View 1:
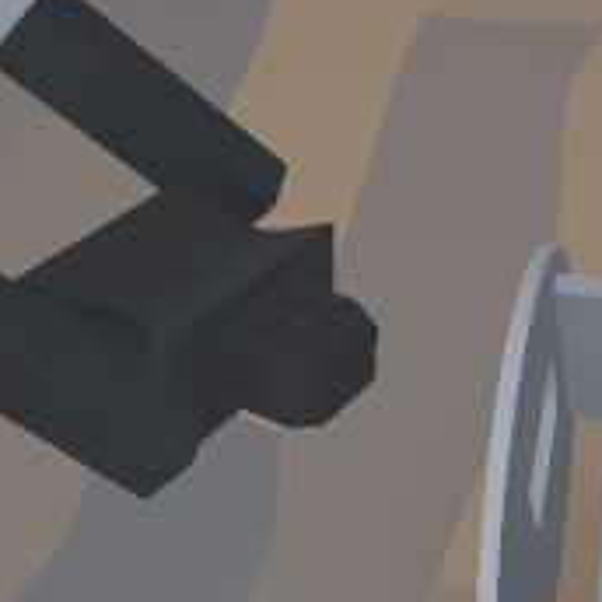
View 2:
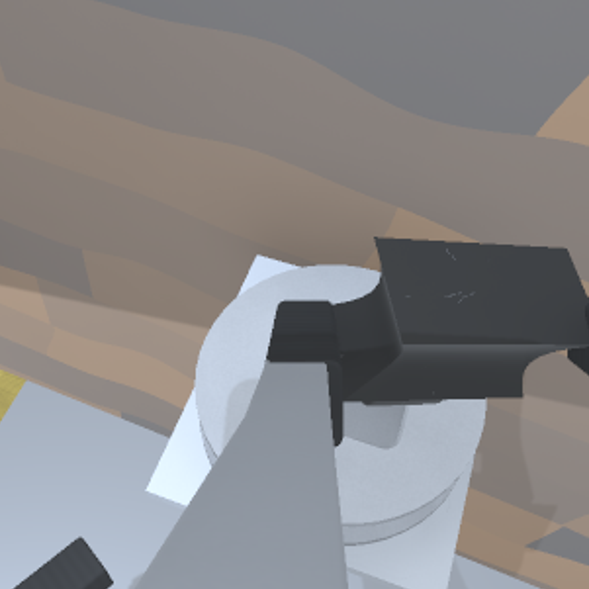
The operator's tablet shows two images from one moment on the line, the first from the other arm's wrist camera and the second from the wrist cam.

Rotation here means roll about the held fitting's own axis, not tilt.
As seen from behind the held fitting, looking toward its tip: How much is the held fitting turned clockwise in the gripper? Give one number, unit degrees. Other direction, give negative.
-10
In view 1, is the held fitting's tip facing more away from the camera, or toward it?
toward
